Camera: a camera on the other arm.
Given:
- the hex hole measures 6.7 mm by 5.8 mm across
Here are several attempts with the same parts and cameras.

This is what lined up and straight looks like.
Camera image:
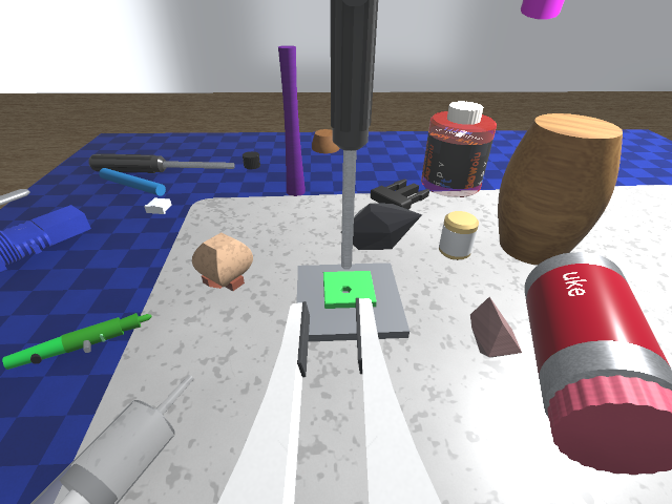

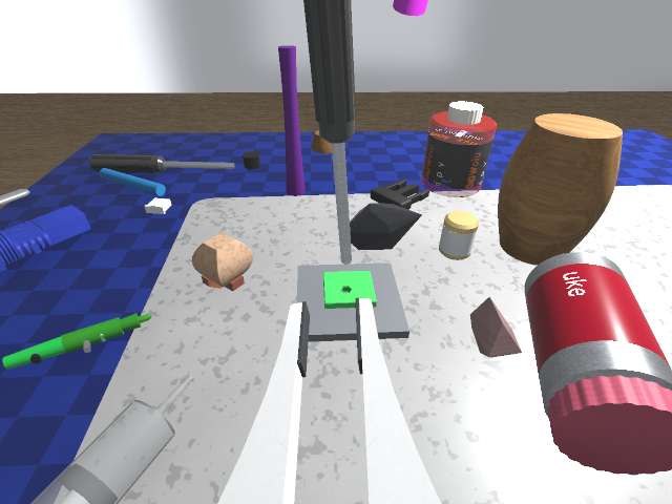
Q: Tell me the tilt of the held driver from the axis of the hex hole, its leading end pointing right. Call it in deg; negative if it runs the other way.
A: 4.7
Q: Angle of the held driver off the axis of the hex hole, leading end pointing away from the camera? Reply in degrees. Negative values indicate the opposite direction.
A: 0.4
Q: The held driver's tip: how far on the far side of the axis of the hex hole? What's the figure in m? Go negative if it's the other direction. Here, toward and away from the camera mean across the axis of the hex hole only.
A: 0.000
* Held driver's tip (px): x=346, y=261
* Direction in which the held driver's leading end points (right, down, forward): [0.07, 0.80, 0.59]
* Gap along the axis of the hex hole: 0.022 m

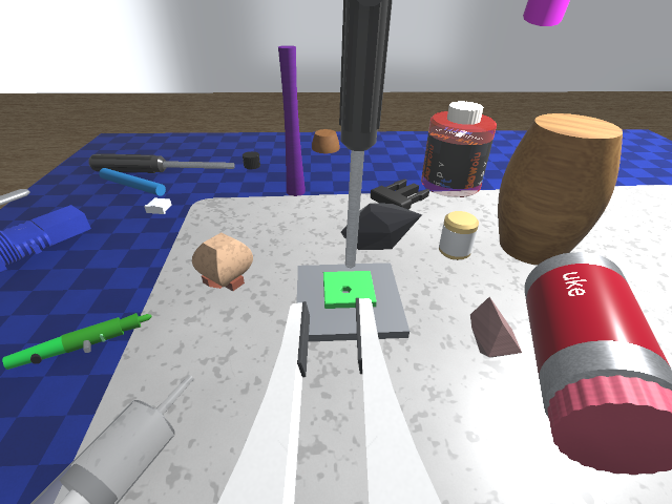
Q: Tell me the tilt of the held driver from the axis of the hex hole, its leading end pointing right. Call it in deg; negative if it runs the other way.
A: -1.3
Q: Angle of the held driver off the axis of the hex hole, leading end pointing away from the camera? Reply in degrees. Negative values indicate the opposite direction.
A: 1.4
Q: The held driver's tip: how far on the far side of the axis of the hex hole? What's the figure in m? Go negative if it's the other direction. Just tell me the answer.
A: 0.001
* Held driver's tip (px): x=350, y=265
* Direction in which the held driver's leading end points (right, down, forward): [-0.03, 0.79, 0.61]
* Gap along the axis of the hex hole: 0.018 m
